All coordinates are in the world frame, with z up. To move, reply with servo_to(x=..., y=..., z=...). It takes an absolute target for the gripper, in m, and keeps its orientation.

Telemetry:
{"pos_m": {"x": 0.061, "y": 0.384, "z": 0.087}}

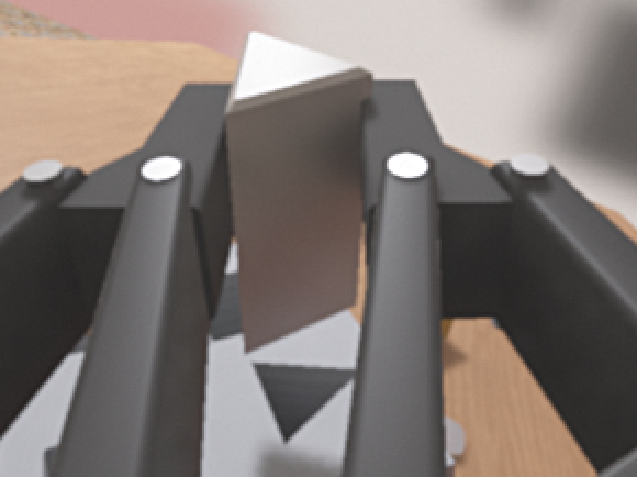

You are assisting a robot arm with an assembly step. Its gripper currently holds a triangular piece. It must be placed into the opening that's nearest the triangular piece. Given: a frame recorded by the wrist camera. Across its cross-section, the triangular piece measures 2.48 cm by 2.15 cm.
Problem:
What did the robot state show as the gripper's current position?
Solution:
{"x": 0.061, "y": 0.384, "z": 0.087}
